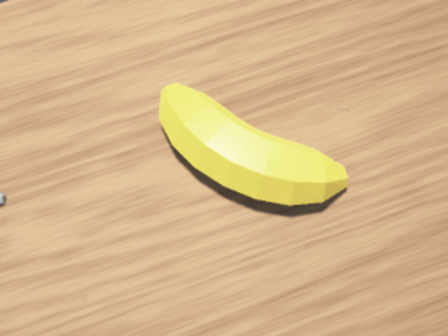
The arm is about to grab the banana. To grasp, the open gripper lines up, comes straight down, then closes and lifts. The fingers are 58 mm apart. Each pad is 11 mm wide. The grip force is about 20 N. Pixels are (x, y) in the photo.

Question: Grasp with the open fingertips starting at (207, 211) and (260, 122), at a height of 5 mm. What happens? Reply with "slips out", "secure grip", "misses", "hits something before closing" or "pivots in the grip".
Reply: secure grip
